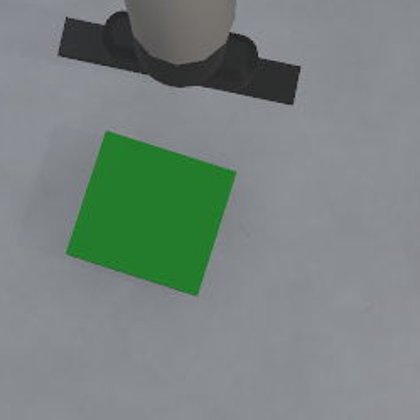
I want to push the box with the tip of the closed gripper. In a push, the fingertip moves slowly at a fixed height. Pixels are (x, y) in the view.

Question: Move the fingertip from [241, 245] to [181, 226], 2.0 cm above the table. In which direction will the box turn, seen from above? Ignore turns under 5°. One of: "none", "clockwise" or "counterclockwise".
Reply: none
